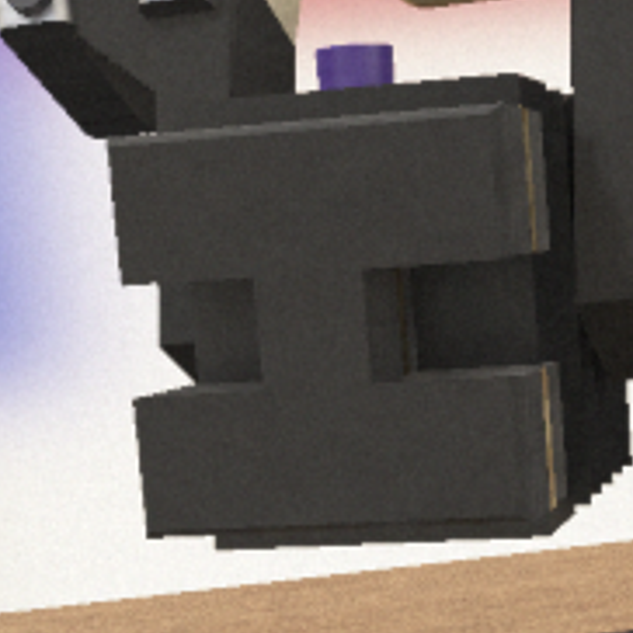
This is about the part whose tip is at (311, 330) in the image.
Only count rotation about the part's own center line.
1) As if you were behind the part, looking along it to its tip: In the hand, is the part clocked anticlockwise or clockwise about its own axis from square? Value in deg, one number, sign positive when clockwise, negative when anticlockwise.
-2
